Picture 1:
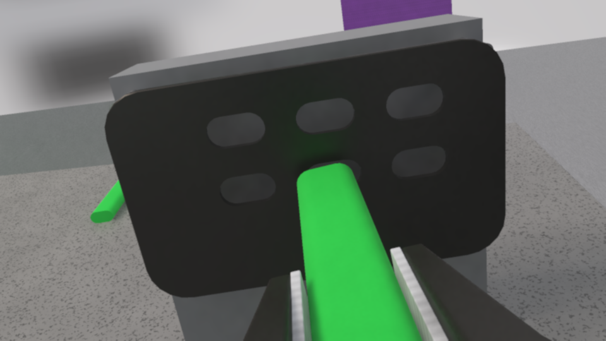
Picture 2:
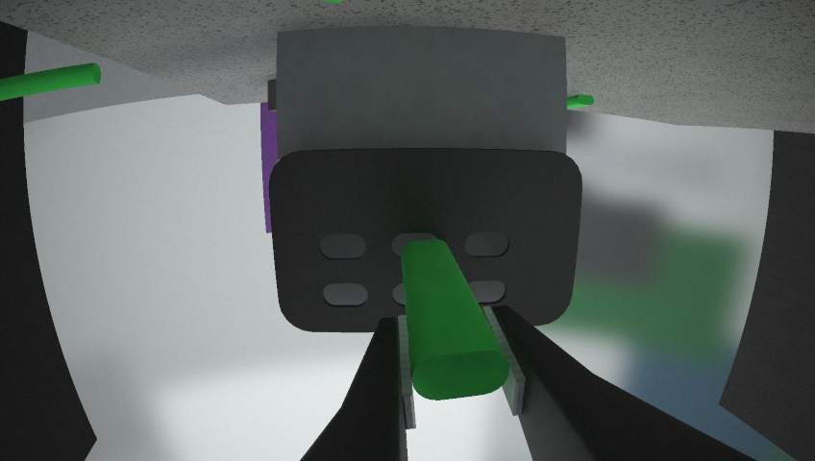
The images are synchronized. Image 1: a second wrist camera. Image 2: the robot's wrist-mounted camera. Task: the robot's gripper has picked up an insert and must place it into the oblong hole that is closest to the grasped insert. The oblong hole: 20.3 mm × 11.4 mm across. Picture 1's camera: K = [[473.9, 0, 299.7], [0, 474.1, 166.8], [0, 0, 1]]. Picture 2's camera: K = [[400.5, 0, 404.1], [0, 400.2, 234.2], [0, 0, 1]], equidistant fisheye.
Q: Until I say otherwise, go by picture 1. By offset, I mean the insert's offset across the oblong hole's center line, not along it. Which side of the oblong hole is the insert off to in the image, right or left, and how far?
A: Left, 3 mm

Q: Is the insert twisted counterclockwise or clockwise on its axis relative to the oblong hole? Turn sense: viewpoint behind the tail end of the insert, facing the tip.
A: counterclockwise

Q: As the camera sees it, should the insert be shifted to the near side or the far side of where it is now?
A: the far side

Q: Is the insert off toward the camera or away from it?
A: toward

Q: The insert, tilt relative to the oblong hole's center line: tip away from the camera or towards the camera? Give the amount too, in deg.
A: 0°

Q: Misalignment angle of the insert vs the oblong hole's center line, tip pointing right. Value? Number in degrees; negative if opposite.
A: 0
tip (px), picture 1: [325, 181]
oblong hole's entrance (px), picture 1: [333, 176]
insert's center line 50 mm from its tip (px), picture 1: [344, 256]
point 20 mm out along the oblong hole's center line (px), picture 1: [340, 199]
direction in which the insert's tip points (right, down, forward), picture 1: [-0.04, -0.34, 0.94]
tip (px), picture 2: [424, 252]
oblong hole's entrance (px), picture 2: [415, 246]
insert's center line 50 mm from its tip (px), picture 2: [438, 299]
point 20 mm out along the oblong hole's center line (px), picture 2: [418, 259]
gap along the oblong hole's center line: 6 mm
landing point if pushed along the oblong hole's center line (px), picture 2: [423, 248]
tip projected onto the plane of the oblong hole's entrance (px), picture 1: [323, 174]

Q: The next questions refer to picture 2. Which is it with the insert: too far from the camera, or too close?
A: Too far from the camera, 2 mm.

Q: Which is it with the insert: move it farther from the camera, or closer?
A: Move it closer to the camera, 2 mm.
